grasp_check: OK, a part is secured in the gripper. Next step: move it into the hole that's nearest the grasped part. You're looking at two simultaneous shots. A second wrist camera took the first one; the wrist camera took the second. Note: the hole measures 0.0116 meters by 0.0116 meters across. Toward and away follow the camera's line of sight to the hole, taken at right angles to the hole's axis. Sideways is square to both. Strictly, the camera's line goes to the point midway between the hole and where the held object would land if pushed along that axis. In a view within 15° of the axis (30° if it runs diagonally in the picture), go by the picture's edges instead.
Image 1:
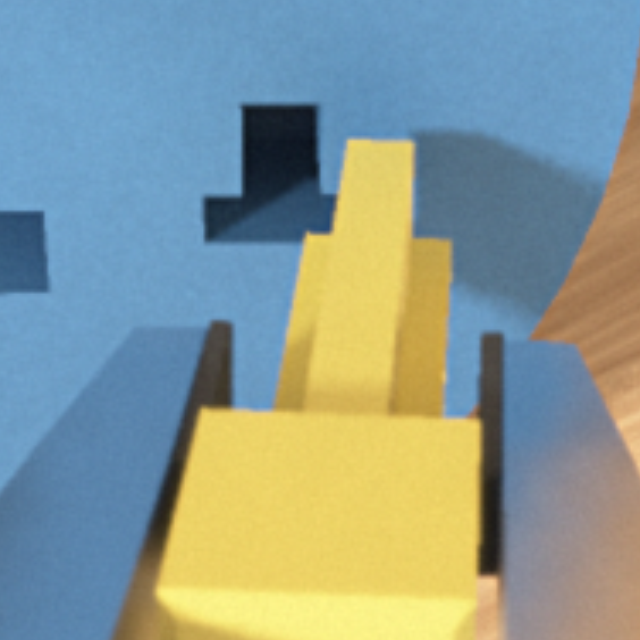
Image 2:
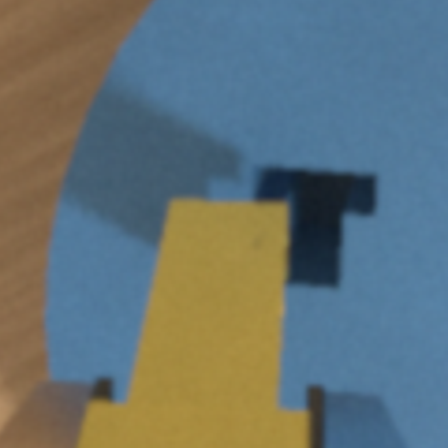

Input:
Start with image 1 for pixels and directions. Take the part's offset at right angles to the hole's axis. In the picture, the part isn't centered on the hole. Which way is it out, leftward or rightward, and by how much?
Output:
Rightward, 6.8 mm

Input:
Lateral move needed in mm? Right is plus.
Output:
-6.8 mm

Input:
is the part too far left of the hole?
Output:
no

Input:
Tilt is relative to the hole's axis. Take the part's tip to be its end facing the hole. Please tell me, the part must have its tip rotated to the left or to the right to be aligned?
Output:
To the left.

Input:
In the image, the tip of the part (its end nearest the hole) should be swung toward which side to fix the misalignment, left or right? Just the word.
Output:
left

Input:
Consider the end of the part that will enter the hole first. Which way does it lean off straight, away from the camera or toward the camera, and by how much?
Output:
Away from the camera, 4°

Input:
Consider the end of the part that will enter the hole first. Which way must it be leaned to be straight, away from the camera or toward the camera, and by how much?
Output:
Toward the camera, 4°
